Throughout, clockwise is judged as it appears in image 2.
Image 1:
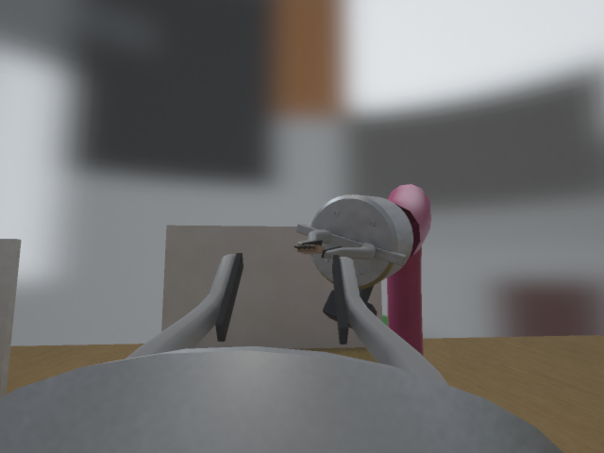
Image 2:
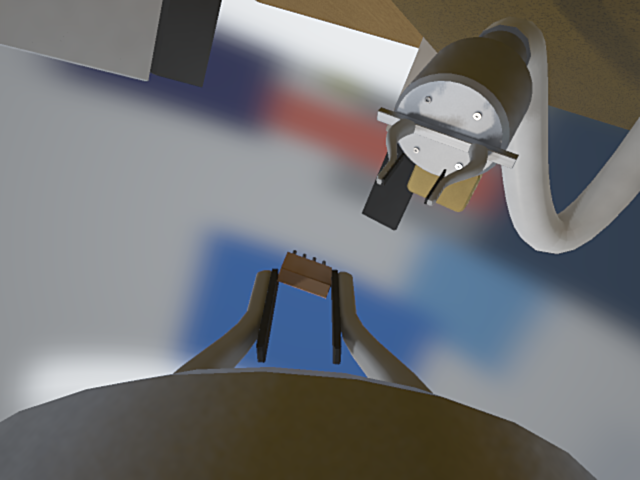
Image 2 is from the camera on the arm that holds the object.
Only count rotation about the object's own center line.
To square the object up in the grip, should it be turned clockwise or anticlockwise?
Anticlockwise
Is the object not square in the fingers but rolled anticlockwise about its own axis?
No
